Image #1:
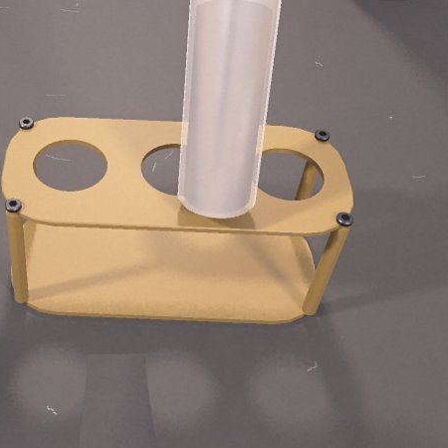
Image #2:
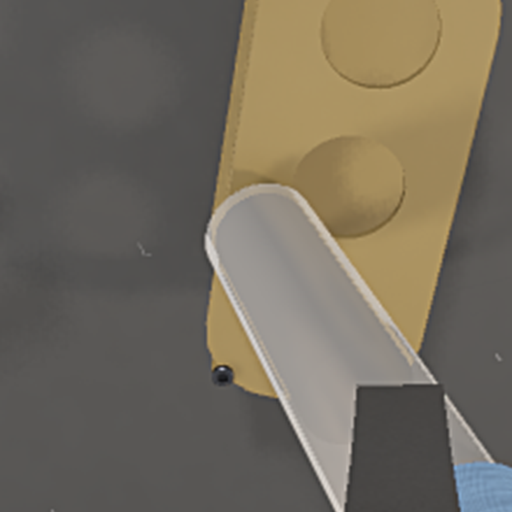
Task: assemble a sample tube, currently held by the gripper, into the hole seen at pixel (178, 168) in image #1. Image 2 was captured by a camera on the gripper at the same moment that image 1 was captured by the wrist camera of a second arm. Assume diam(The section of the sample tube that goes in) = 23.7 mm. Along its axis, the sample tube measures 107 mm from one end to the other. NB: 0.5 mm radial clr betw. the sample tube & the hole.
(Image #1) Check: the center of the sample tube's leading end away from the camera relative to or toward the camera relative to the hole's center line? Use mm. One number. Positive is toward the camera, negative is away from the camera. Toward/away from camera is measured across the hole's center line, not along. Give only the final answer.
15.7
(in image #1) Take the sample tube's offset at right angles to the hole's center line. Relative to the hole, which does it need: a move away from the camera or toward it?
away
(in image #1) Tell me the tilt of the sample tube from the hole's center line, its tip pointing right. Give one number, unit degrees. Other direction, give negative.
4.4
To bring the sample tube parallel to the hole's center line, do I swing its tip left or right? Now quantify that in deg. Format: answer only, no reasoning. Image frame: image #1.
Left, 4.4 degrees
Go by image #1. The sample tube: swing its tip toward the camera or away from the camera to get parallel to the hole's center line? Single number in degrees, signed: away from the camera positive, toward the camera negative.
14.4
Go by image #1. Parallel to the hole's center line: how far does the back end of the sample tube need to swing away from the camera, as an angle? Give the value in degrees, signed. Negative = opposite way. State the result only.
-14.4
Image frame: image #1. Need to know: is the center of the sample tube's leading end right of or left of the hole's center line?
Right
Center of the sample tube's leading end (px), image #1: [216, 199]
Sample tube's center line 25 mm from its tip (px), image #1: [223, 126]
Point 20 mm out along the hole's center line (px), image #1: [184, 122]
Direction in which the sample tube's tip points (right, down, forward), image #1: [0.00, 0.86, 0.51]
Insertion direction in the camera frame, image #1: [-0.02, 0.70, 0.72]
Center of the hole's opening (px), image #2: [348, 188]
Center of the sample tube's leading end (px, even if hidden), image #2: [259, 231]
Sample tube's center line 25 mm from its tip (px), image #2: [295, 291]
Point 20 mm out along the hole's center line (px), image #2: [357, 232]
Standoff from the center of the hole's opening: 4.8 mm
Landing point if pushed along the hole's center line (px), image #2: [259, 221]
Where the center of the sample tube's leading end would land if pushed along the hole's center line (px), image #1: [214, 210]
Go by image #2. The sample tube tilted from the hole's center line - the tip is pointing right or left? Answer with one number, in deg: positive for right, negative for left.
-14.9
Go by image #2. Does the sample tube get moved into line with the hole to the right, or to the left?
right
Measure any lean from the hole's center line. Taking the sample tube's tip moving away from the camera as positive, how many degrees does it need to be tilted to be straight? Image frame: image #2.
2.3°
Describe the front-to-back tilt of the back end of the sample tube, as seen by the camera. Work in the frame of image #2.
Leaning away from the camera
